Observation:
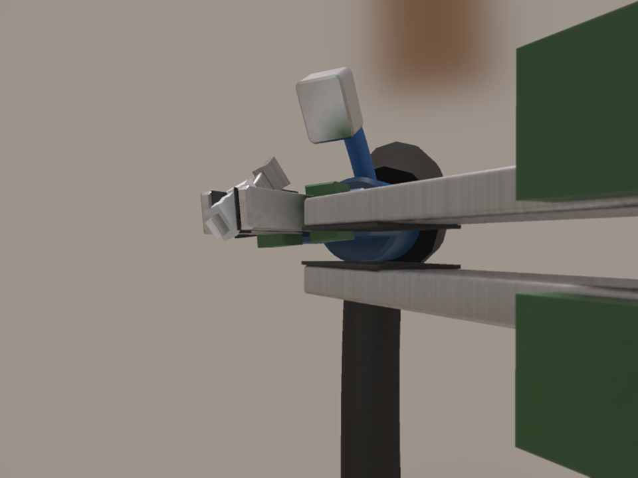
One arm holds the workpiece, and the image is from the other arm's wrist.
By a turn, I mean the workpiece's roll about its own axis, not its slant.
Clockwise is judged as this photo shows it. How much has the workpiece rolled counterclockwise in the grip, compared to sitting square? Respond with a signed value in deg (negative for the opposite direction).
18

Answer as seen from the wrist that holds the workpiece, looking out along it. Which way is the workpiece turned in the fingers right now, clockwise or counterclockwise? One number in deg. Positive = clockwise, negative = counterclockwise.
18
